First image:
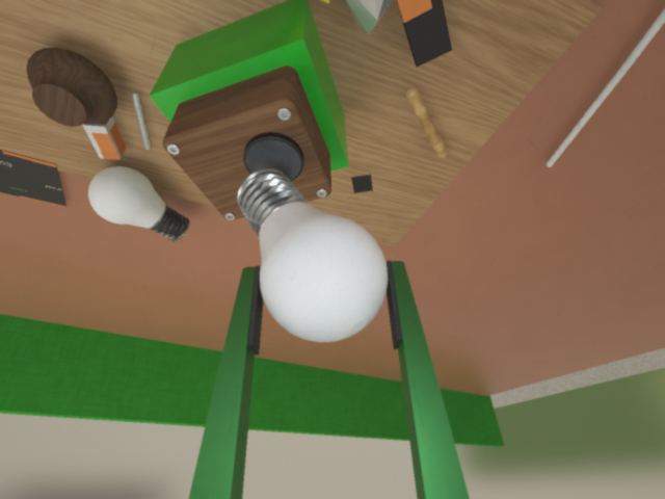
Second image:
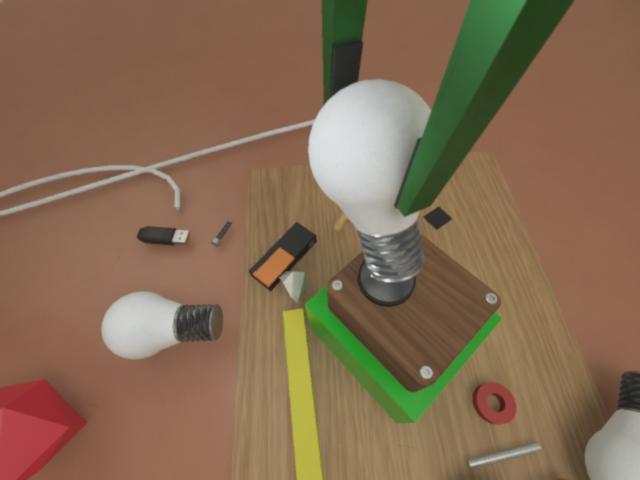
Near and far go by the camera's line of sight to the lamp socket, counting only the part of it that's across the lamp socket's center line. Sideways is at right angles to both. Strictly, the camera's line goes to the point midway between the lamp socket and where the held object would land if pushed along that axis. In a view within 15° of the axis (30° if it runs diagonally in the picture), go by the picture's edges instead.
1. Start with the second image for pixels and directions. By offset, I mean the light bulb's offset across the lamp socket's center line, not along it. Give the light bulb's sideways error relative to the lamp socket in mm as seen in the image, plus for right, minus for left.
+1.9 mm

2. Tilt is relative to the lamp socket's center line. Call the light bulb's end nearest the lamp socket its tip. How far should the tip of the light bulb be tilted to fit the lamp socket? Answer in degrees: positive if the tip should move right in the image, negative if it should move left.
-23°

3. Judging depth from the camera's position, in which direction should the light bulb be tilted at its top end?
Toward the camera's position

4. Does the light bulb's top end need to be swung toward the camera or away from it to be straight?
The top end needs to be swung toward the camera.

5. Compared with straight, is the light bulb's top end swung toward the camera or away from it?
The top end is swung away from the camera.

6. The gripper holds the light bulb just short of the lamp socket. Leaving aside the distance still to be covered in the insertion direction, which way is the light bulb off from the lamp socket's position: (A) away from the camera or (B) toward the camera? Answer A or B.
B

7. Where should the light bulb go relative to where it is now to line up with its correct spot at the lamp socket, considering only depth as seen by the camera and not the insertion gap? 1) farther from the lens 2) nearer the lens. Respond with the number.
1
